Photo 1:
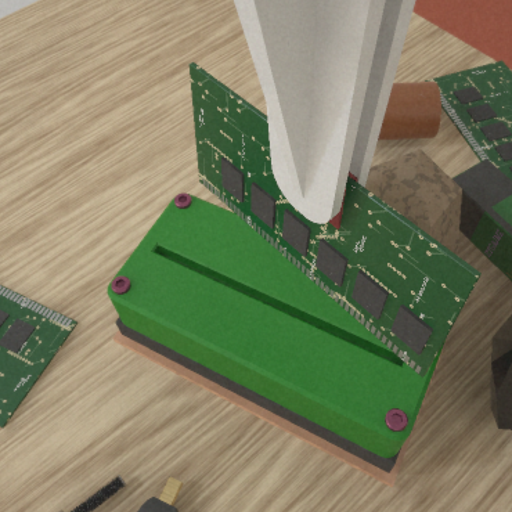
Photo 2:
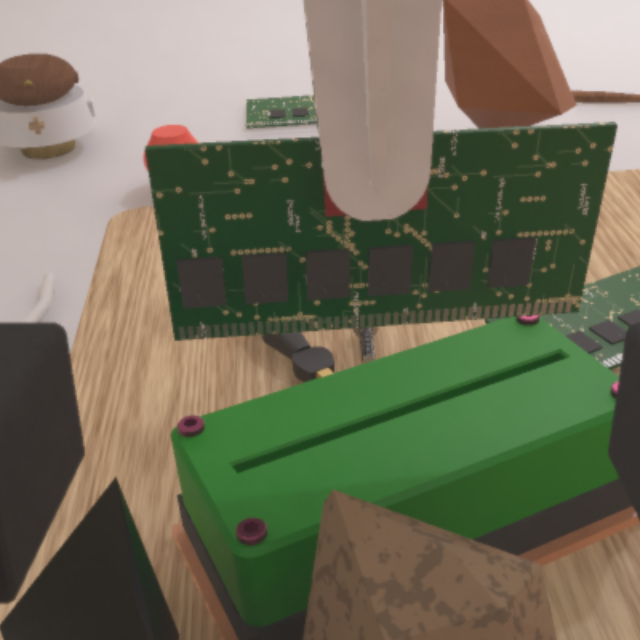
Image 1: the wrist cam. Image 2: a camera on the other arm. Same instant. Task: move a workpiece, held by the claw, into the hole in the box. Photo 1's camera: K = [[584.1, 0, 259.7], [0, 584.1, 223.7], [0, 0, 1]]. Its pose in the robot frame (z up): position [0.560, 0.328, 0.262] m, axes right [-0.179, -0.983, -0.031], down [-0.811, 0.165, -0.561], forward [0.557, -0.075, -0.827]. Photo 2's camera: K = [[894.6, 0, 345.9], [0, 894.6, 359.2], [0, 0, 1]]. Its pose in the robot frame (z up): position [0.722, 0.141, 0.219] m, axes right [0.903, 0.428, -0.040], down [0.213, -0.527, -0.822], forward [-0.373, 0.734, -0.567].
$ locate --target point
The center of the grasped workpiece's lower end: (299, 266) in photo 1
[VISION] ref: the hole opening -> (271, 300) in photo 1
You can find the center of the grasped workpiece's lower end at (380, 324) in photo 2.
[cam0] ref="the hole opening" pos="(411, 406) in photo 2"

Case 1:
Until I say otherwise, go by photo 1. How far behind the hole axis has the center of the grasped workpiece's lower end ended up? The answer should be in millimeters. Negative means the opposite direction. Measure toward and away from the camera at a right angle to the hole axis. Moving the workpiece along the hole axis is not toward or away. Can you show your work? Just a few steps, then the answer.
Photo 1: lower end at (299, 266), hole at (271, 300)
Photo 2: lower end at (380, 324), hole at (411, 406)
Let g be the gap along the axis, d the offset away from photo 1's camera, and s the offset to the right in photo 1
s ≈ 9.0 mm
In photo 1 it looks 10.2 mm out along the axis: 0.45 g + 0.89 d - 0.04 s = 10.2
In photo 2 it looks 19.3 mm out along the axis: 0.79 g - 0.34 d - 0.51 s = 19.3
Solving: g = 29.0 mm, d = -2.8 mm
Answer: -2.8
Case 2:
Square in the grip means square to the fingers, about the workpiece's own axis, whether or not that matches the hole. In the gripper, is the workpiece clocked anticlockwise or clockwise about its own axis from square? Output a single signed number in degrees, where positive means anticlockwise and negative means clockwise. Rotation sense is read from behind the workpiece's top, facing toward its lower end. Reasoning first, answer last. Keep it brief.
Across its lower end, its midline runs from (205, 184) to (416, 369)
Square in the fingers, that would run from (207, 183) to (414, 371)
So it's rolled about 1° anticlockwise
Answer: 1
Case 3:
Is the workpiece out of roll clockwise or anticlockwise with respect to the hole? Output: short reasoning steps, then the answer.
Across its lower end, its midline runs from (205, 184) to (416, 369)
Matched to the hole, that would run from (174, 212) to (443, 329)
So it's rolled about 20° clockwise
Answer: Clockwise
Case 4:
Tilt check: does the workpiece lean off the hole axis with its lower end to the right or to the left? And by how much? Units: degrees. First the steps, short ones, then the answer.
Lower end at (299, 266)
20 mm back along its center line: (304, 226)
If it were straight, that would be at (300, 231)
The difference has a component of 3.4 px to the right
At about 3.55 px/mm, that's 3.4 / 3.55 = 1.0 mm
Its top leans asin(1.0 / 20) = 3° that way, so its lower end points to the left
Answer: 3° left
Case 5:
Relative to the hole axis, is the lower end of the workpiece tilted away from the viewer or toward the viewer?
Toward
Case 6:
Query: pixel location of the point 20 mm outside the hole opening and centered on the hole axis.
(270, 272)
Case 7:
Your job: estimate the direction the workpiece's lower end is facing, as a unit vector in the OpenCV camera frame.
[-0.02, 0.63, 0.77]
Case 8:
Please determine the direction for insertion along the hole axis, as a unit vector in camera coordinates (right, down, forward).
[0.03, 0.56, 0.83]
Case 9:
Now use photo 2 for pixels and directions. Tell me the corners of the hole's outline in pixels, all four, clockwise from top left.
(235, 462), (557, 351), (564, 357), (240, 470)
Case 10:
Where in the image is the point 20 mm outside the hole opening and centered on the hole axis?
(411, 342)
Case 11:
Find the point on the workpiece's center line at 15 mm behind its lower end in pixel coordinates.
(381, 272)
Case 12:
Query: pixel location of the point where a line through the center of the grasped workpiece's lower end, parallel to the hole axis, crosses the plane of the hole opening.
(382, 420)
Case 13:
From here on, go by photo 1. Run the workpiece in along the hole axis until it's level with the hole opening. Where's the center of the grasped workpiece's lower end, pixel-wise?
(296, 308)
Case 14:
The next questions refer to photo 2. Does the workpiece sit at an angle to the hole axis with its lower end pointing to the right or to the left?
Left
